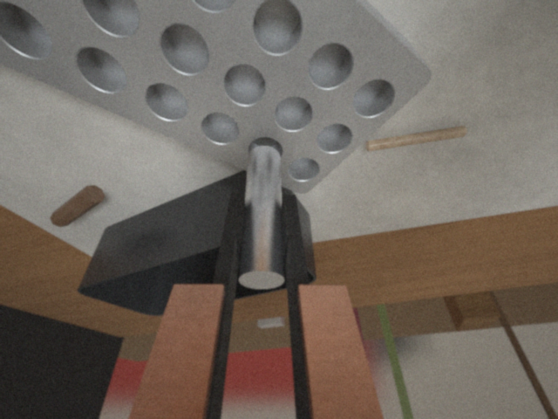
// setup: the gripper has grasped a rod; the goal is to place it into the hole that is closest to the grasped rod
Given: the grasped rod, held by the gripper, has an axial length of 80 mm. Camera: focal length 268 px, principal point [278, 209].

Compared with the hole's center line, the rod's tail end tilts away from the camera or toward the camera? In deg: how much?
0.0°
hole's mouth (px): [265, 151]
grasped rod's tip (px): [264, 158]
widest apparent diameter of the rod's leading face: 32 px
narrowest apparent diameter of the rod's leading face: 24 px
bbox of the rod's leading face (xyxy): [248, 145, 280, 170]
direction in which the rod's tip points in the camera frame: [-0.02, -0.79, 0.61]
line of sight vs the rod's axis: 41.6°
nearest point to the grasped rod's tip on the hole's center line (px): [265, 157]
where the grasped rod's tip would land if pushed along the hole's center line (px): [264, 152]
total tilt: 0.0°
